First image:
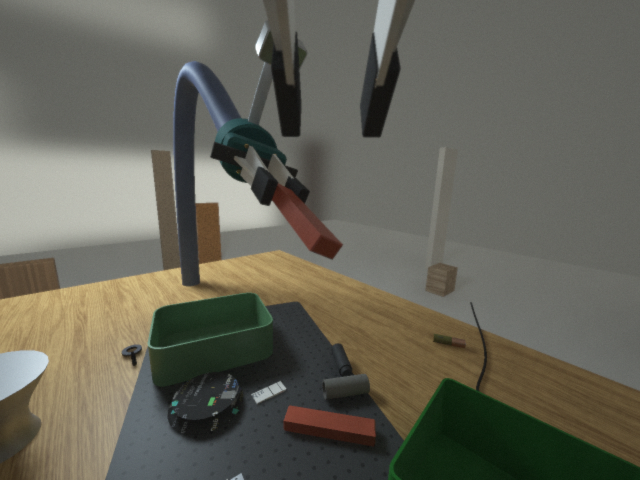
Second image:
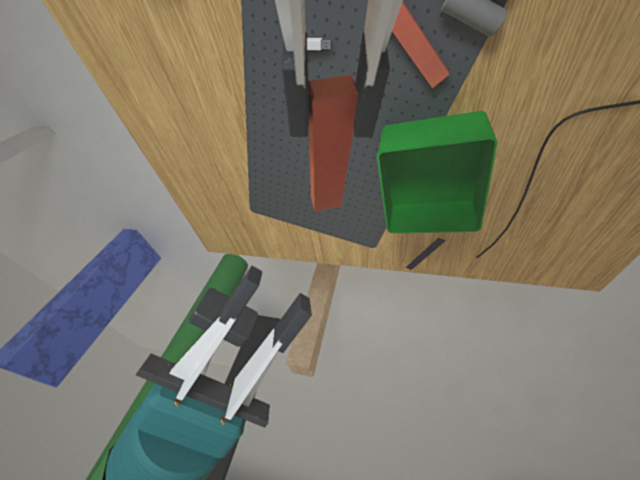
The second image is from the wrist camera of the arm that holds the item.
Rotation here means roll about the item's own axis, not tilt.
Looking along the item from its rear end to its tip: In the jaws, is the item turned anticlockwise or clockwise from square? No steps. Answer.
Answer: anticlockwise
